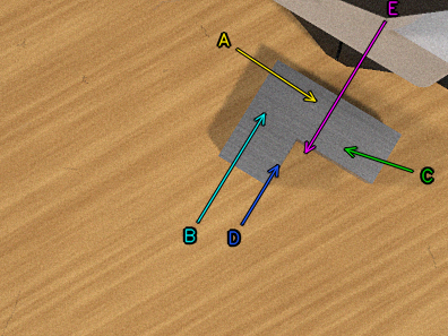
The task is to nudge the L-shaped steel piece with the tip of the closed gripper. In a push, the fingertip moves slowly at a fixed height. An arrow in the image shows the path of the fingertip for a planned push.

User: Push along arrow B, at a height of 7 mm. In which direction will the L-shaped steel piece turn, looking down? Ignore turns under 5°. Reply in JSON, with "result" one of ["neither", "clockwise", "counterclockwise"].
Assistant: {"result": "clockwise"}
